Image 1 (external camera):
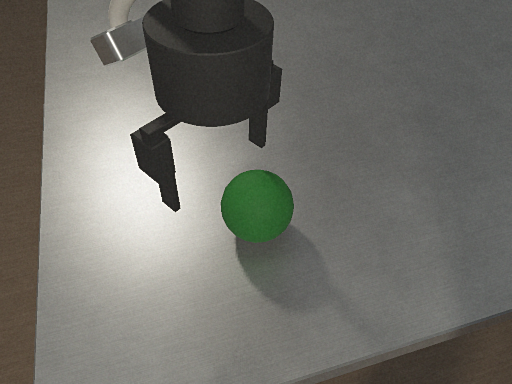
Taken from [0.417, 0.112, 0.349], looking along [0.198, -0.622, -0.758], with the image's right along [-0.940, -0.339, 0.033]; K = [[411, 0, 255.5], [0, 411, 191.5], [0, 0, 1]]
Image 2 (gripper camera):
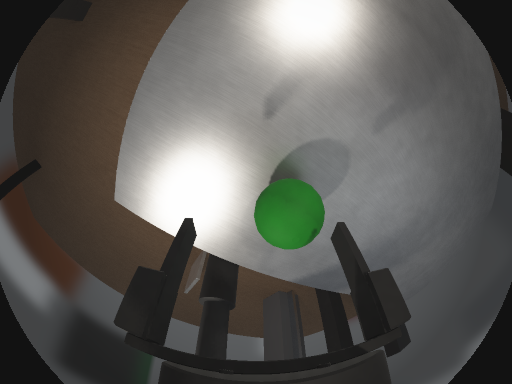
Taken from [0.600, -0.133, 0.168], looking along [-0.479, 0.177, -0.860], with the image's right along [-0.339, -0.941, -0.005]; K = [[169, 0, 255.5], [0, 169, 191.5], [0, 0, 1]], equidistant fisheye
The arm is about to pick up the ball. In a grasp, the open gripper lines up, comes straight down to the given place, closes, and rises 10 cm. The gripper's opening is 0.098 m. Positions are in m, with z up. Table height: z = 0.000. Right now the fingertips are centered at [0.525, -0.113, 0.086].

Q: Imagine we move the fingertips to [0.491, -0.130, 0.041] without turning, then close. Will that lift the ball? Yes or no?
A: Yes

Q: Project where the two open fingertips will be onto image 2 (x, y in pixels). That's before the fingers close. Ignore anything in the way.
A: [240, 216] and [334, 217]

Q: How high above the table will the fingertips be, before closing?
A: 0.041 m

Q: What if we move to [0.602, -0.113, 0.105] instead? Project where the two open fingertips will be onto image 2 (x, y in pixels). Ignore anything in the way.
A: [112, 129] and [331, 125]

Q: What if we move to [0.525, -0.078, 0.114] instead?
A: [146, 263] and [293, 277]
